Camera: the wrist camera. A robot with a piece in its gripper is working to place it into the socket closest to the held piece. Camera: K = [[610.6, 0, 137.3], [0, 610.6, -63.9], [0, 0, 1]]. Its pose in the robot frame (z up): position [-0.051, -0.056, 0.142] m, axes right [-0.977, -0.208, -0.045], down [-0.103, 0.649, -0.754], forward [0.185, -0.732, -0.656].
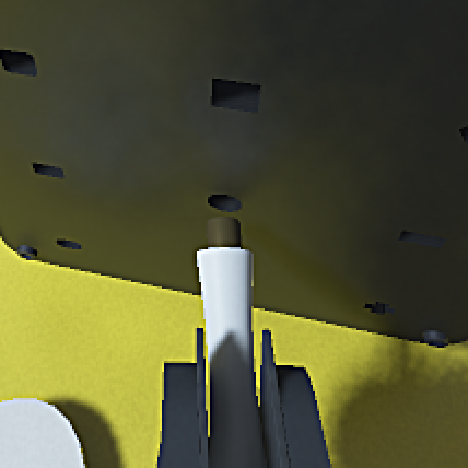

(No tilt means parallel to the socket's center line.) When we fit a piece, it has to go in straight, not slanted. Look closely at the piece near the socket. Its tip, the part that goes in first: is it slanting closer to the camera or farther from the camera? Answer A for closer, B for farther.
A
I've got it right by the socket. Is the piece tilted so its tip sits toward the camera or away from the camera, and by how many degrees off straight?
Tip toward the camera, 6°
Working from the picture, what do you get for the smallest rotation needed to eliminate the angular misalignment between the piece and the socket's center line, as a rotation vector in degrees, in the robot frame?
[6, 0, -10]
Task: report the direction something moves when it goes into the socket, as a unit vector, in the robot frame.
[0.00, -1.00, 0.00]
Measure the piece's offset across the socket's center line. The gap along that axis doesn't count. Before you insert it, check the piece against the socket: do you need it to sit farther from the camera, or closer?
Closer
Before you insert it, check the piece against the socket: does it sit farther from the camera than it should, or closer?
Farther
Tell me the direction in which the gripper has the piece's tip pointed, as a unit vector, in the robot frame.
[0.17, -0.98, 0.10]
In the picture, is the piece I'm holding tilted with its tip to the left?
Yes
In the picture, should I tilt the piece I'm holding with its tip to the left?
No
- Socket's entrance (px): (224,203)
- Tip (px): (223,222)
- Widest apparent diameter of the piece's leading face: 33 px
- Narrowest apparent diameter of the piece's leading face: 12 px
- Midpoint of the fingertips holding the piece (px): (231,383)
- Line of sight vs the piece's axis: 72°
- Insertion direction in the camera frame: [0.21, -0.65, 0.73]
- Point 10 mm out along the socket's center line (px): (217,268)
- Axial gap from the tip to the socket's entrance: 2.5 mm
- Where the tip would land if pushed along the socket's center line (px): (224,206)
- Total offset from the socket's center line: 1.3 mm
